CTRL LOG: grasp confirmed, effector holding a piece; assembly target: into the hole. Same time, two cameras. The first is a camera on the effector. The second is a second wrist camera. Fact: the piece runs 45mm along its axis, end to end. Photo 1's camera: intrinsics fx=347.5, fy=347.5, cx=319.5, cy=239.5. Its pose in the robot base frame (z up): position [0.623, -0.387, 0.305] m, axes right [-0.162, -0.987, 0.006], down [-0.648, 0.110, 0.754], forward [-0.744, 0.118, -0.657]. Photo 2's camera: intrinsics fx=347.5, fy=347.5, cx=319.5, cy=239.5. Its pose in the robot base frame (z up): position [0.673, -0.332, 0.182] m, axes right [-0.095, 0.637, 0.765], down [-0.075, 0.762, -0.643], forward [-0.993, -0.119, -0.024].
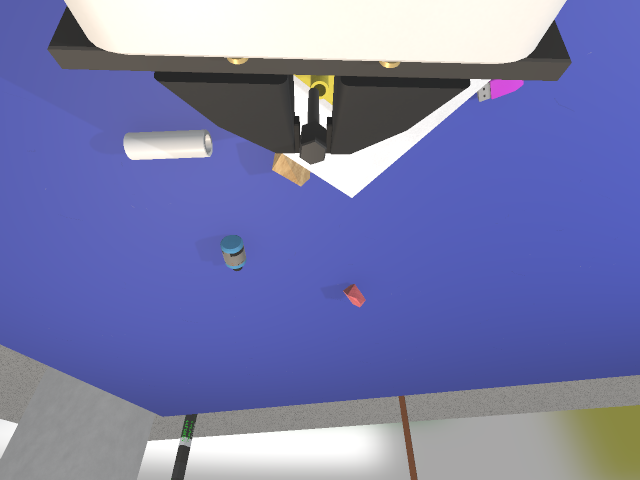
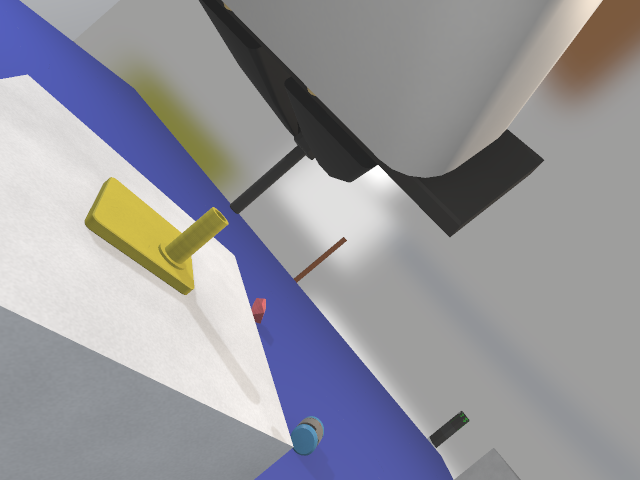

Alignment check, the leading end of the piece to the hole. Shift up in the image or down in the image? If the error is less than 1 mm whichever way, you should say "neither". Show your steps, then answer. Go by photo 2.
Tip at (233, 210), hole at (220, 215)
Gap along the axis ≈ 5.2 mm
Pushed straight in, it lands at (222, 219)
Its miss has a component of 3.9 px down in the image
Scale that way ≈ 2.87 px/mm
Offset = 3.9 / 2.87 = 1.4 mm
Answer: up
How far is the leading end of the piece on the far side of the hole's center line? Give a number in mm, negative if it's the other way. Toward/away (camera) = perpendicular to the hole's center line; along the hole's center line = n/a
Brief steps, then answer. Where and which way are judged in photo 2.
Photo 2: tip at (233, 210), hole at (220, 215)
Photo 1: tip at (313, 92), hole at (319, 90)
Let g be the gap along the axis, d the offset away from photo 2's camera, and s the offset downward in photo 2
s ≈ 1.4 mm
In photo 2 it looks 4.6 mm out along the axis: 0.98 g + 0.19 d = 4.6
In photo 1 it looks 0.8 mm out along the axis: 0.43 g + 0.79 d + 0.43 s = 0.8
Solving: g = 5.2 mm, d = -2.6 mm
Answer: -2.6
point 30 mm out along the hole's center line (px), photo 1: (319, 127)
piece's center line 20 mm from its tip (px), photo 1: (313, 115)
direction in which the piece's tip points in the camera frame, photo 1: [-0.01, -0.74, 0.68]
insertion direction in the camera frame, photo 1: [-0.01, -0.75, 0.66]
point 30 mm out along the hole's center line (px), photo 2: (284, 161)
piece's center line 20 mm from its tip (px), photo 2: (275, 172)
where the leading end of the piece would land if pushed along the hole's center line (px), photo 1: (313, 86)
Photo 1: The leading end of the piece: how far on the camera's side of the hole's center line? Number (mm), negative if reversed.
1.6
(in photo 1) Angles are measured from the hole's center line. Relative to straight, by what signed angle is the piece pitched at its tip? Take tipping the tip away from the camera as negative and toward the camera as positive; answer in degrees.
-2°
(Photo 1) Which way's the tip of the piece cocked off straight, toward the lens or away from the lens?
Away
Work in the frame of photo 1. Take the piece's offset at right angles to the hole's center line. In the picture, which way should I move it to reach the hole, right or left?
right
